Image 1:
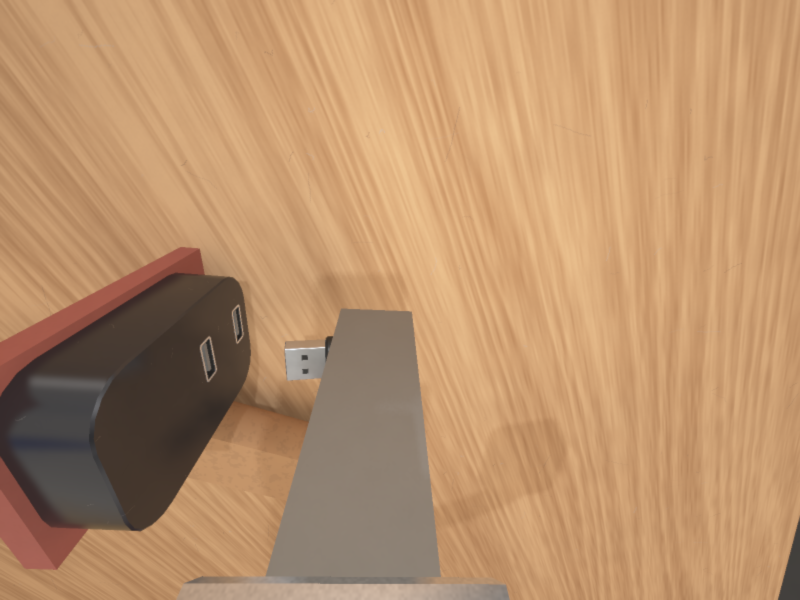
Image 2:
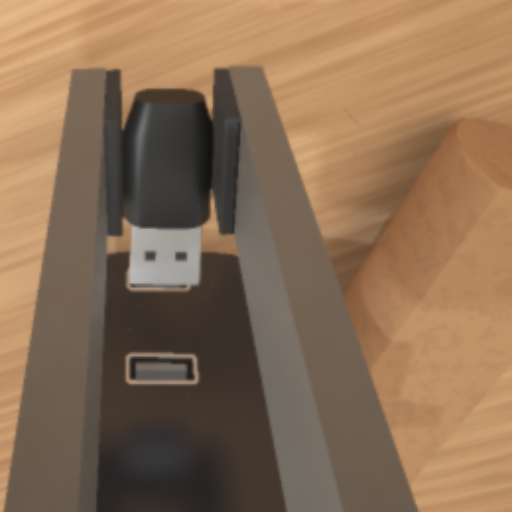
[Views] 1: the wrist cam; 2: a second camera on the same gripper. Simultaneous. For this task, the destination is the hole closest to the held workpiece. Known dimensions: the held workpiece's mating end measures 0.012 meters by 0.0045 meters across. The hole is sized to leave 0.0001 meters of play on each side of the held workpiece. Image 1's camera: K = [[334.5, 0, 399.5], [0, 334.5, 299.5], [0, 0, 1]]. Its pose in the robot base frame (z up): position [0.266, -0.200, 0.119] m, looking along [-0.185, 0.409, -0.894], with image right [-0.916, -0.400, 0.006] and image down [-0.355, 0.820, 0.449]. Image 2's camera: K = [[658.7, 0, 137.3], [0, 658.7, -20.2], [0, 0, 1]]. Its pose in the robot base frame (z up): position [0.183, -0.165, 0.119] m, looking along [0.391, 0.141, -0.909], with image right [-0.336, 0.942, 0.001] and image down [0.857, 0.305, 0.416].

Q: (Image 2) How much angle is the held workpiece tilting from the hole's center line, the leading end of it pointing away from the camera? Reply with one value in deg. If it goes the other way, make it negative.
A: -12

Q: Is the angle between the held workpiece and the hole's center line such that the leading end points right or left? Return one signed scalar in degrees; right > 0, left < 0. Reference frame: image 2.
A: 1

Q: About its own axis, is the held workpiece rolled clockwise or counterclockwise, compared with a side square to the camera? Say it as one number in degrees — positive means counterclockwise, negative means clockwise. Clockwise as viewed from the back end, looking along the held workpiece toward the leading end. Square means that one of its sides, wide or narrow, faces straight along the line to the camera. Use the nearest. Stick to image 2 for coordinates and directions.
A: 4
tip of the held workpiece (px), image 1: (286, 361)
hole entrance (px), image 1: (208, 359)
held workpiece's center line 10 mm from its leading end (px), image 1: (319, 359)
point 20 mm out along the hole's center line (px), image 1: (275, 363)
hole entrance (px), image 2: (161, 368)
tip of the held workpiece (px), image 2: (164, 276)
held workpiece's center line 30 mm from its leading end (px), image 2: (169, 118)
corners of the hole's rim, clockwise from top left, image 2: (129, 356), (193, 357), (195, 381), (129, 380)
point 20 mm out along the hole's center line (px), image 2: (165, 293)
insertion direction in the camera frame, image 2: [-0.02, 0.91, 0.42]
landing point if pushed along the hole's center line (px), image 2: (160, 362)
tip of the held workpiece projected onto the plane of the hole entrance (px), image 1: (210, 356)
